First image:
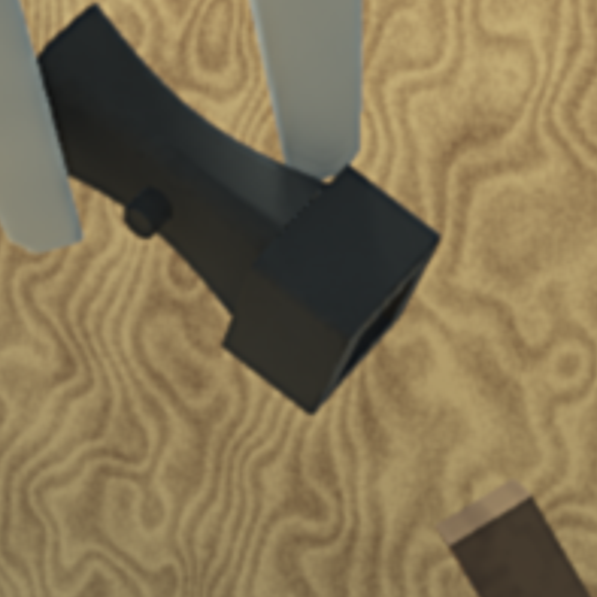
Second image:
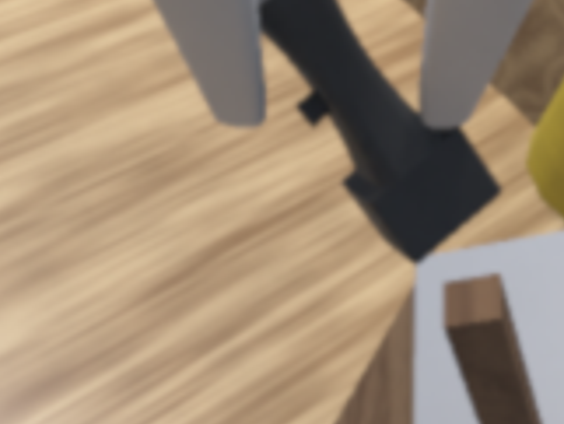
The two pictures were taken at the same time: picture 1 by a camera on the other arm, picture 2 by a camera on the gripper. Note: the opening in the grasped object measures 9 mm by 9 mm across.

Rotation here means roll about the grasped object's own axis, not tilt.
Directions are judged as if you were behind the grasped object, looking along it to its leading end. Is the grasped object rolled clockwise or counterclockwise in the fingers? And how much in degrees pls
Counterclockwise, 19°
